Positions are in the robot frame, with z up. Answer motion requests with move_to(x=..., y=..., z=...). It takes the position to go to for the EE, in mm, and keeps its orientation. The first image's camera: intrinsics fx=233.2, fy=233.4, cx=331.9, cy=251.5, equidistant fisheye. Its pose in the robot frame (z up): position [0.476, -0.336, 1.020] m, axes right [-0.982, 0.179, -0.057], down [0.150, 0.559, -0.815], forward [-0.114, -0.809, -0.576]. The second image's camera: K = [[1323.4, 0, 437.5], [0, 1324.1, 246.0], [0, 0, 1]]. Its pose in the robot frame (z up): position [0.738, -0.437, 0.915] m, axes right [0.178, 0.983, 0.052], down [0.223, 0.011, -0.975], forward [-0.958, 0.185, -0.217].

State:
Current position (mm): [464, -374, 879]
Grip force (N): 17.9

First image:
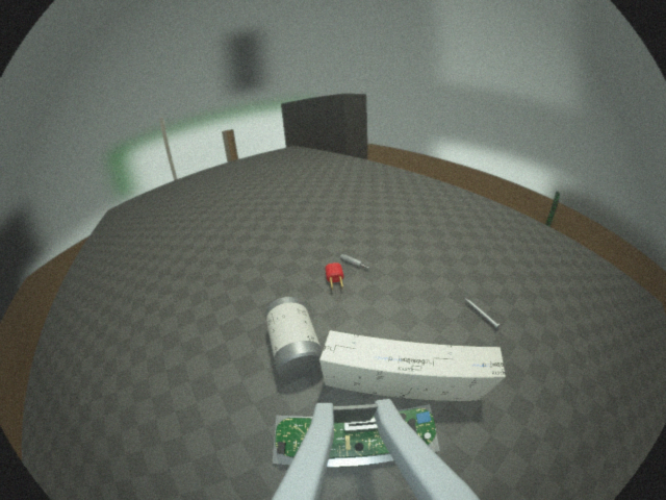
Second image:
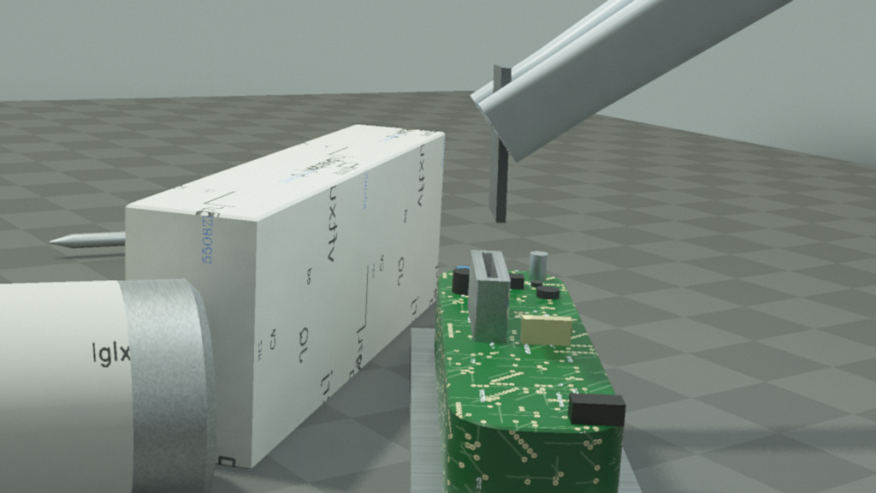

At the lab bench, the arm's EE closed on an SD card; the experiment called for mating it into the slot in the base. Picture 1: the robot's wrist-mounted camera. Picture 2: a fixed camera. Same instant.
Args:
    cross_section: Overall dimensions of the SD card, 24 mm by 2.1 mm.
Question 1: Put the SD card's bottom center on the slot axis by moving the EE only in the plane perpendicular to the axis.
move_to(x=454, y=-373, z=879)

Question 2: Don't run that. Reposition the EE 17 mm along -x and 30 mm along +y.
move_to(x=447, y=-344, z=879)
